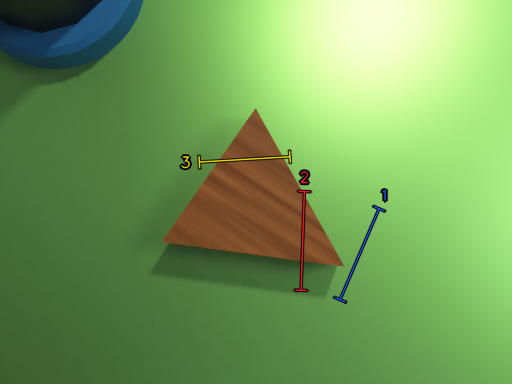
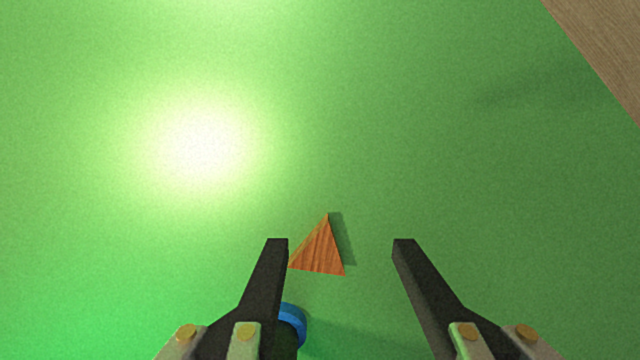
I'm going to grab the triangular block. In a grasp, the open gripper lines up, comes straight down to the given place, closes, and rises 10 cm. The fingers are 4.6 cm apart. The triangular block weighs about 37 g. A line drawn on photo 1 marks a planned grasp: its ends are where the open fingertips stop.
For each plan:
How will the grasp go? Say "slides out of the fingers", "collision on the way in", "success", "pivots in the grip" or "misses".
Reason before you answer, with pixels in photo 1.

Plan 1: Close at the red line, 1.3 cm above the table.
Open fingertips: (301, 290) and (304, 191)
Way in: a finger hits the triangular block at (294, 187).
Answer: collision on the way in
